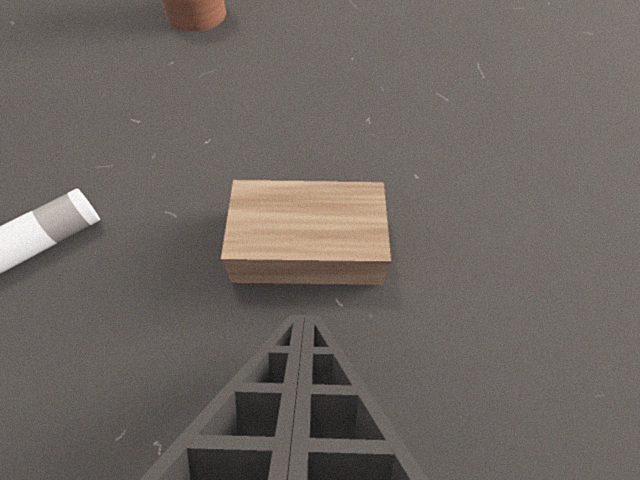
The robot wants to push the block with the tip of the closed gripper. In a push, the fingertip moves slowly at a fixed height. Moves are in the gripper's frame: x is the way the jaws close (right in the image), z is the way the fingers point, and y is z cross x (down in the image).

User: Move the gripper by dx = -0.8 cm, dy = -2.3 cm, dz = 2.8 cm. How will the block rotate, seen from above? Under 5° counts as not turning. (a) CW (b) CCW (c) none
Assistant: a

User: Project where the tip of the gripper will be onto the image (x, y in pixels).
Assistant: (288, 239)

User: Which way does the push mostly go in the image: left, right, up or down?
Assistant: up

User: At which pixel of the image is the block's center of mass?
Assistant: (307, 232)
